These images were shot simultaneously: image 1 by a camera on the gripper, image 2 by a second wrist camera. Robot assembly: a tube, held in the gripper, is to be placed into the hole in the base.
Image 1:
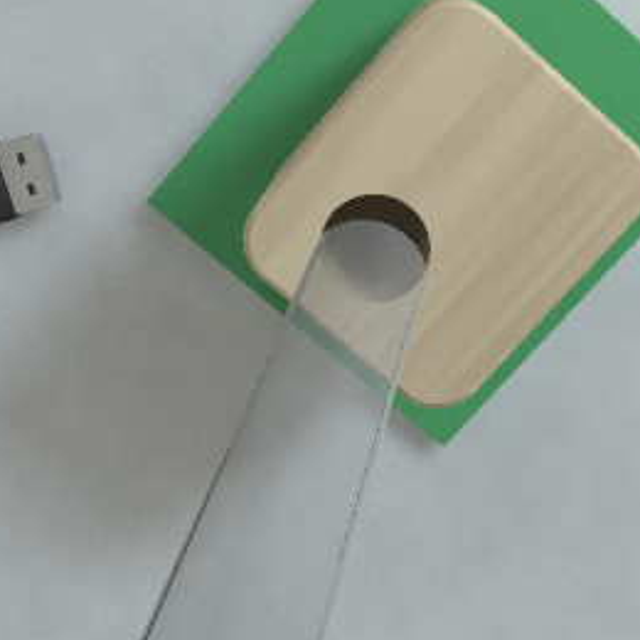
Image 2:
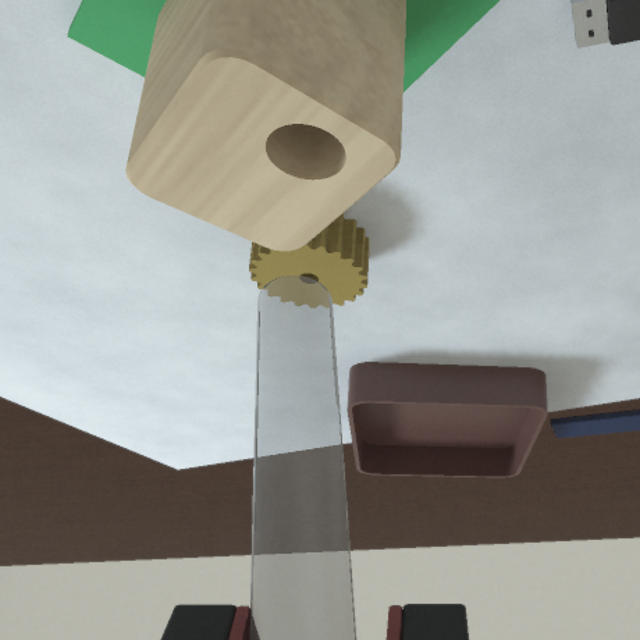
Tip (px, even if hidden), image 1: (370, 267)
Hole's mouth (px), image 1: (374, 249)
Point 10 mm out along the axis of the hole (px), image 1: (372, 262)
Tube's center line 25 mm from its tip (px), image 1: (332, 372)
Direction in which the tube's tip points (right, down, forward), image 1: [0.14, -0.53, 0.84]
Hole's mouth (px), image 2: (306, 153)
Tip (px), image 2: (295, 301)
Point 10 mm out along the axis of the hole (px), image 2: (302, 188)
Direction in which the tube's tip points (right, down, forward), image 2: [-0.17, -0.76, 0.63]
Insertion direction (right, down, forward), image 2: [-0.01, -0.92, 0.38]
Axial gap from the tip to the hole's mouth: 36.1 mm
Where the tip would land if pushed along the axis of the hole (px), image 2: (308, 168)
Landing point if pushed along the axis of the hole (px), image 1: (377, 218)
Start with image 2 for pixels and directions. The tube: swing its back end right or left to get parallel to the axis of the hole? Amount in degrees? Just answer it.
4° left
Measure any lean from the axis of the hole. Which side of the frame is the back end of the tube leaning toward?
Right
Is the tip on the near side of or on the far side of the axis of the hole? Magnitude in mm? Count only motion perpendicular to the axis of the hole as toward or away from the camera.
5.0 mm to the far side
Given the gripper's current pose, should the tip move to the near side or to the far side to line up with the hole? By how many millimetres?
5.0 mm to the near side
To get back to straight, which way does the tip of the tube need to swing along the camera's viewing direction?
Toward the camera
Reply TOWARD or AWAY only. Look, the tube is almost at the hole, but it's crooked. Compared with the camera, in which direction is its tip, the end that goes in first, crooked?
AWAY
